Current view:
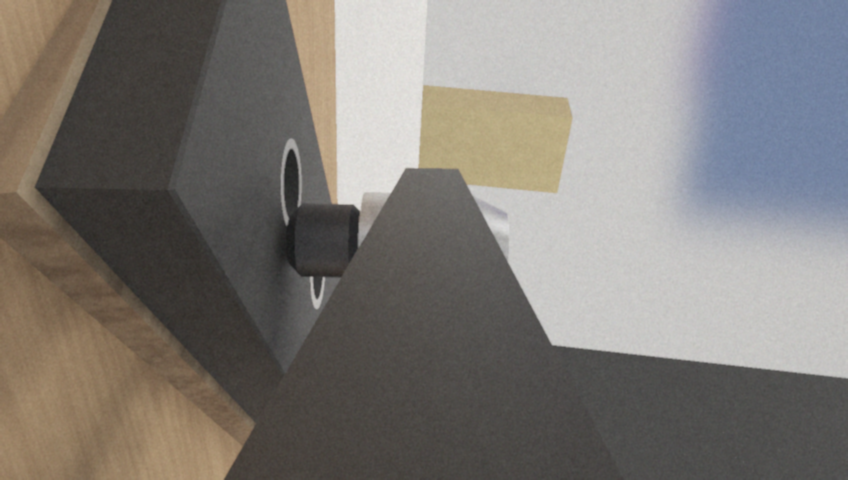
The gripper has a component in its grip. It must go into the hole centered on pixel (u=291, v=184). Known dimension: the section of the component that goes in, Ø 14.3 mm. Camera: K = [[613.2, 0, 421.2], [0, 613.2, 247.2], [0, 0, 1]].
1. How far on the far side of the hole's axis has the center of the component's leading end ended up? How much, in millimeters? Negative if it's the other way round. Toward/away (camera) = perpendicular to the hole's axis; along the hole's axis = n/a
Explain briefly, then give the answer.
Tip at [291, 239], hole at [291, 184]
Gap along the axis ≈ 1.8 mm
Pushed straight in, it lands at [282, 239]
Its miss has a component of 8.4 px nearer to the camera
Scale that way ≈ 1.17 px/mm
Offset = 8.4 / 1.17 = 7.2 mm
Final answer: -7.2

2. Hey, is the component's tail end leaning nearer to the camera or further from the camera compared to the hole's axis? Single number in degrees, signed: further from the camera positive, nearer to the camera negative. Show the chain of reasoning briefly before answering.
If it were straight, the component would be seen about 77° from end-on
It's seen about 77° from end-on
Its tail end leans 77 - 77 = 0°
Final answer: 0

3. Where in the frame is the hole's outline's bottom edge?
[291, 220]

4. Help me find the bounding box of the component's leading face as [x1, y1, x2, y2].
[285, 214, 297, 265]

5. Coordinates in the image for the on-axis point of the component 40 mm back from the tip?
[499, 243]

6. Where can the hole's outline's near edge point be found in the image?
[283, 182]

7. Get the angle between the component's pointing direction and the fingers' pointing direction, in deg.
90 deg

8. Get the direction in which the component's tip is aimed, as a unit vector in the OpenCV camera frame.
[-1.00, -0.02, 0.01]

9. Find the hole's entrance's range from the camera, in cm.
12.8 cm
